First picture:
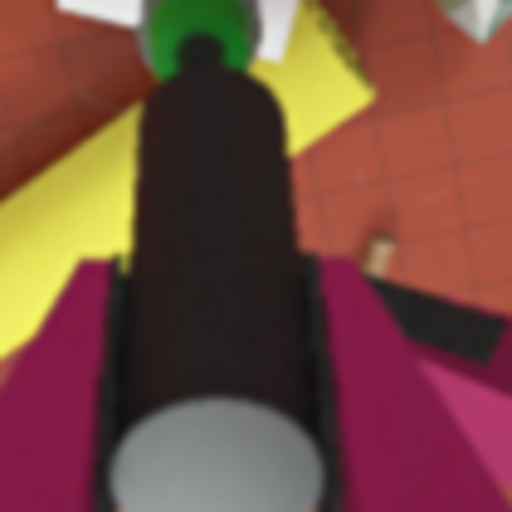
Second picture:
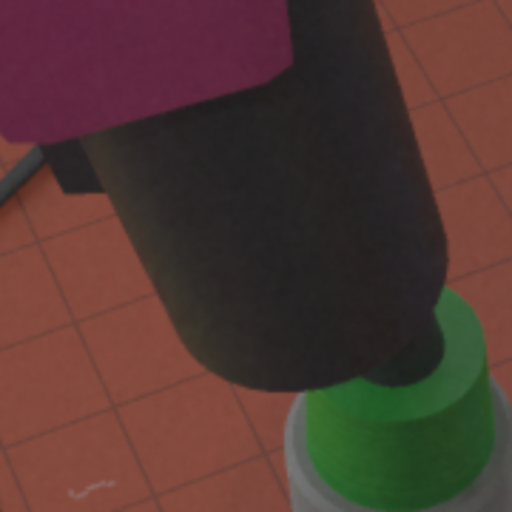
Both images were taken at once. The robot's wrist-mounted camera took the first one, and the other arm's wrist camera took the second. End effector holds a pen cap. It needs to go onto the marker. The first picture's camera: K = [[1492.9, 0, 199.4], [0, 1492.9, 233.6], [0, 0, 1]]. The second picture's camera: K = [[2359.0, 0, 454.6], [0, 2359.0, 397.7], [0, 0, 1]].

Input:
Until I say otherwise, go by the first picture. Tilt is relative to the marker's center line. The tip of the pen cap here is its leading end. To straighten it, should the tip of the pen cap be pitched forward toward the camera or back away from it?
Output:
The tip should be pitched back away from the camera.

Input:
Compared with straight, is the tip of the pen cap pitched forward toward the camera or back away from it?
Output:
The tip is pitched forward toward the camera.

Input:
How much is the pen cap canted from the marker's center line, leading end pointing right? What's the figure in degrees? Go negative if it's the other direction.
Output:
1

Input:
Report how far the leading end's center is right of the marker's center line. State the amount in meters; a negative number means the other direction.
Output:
0.0011

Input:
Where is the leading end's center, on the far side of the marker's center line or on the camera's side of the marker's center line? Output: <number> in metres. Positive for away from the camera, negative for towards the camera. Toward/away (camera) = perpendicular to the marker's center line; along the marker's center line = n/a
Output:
0.0050

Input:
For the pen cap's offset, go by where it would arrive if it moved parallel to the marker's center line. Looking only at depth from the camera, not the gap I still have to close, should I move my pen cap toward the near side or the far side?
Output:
Toward the near side.
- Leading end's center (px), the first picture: (212, 129)
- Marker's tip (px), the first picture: (201, 74)
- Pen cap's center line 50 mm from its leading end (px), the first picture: (216, 440)
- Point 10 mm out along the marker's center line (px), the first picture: (201, 105)
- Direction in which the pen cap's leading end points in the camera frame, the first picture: [0.00, -0.56, 0.83]
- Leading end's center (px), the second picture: (308, 274)
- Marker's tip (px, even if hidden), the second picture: (391, 284)
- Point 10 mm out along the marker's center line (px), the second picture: (384, 176)
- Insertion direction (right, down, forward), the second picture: [0.01, 0.57, 0.82]
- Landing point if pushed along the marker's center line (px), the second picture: (312, 315)
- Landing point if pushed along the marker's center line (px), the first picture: (212, 117)
